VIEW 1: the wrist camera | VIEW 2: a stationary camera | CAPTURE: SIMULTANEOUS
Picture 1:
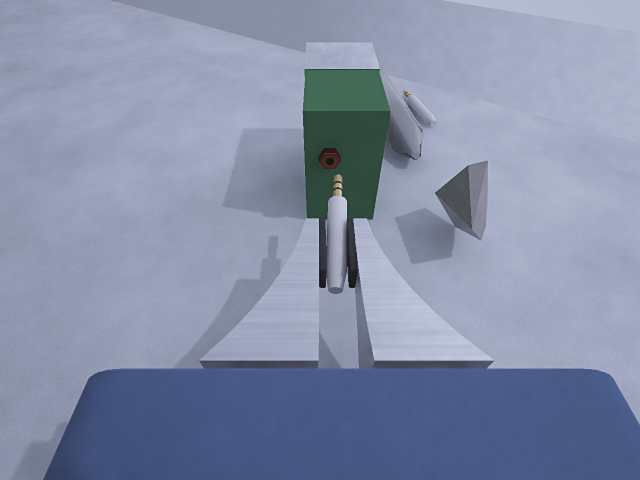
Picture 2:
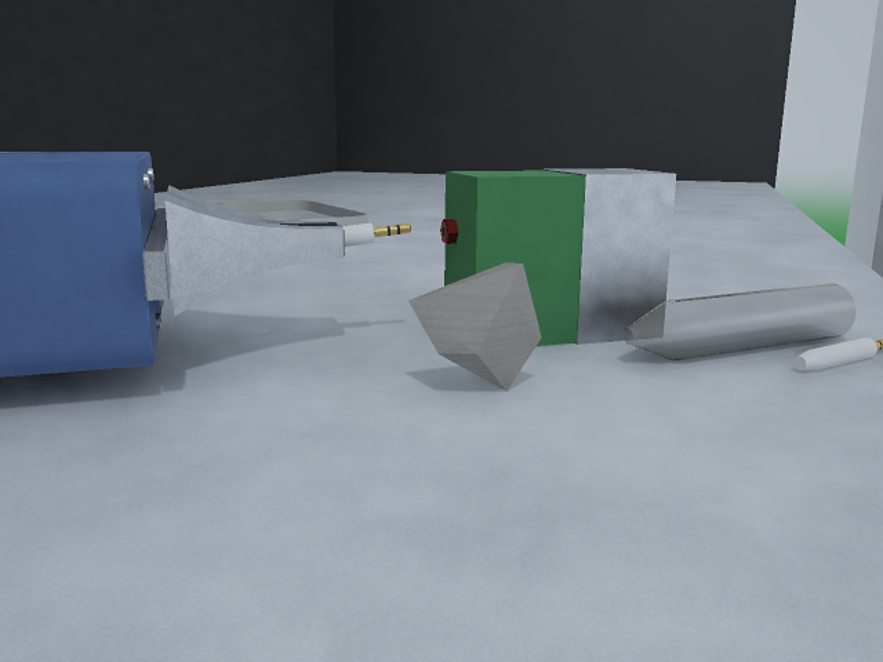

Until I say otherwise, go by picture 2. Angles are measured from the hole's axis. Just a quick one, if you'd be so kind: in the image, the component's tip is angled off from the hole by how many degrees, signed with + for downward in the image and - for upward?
-5°
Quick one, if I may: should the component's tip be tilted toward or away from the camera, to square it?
Away
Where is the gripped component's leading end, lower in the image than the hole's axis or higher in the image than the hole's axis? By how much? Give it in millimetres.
Higher, 1.7 mm
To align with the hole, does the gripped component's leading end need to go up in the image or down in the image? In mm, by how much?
Down, 1.7 mm
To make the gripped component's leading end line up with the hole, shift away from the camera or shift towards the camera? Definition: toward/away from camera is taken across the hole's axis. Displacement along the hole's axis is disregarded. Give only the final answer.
Away
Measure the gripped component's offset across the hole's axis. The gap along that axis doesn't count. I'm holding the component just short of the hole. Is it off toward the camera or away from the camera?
It's off toward the camera.
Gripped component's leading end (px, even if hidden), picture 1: (338, 176)
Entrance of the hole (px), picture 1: (329, 161)
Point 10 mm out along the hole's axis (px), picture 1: (330, 175)
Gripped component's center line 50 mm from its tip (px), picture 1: (335, 285)
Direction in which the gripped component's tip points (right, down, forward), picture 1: [0.05, -0.81, 0.59]
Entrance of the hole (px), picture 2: (443, 231)
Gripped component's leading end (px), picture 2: (410, 227)
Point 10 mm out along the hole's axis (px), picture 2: (417, 232)
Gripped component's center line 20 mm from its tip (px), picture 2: (355, 235)
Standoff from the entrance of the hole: 13.6 mm
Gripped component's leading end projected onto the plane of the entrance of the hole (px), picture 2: (446, 226)
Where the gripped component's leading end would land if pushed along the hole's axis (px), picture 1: (337, 157)
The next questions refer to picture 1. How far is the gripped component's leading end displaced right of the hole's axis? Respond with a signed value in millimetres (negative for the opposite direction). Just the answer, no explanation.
3.2
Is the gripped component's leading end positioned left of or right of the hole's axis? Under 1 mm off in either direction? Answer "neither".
Right
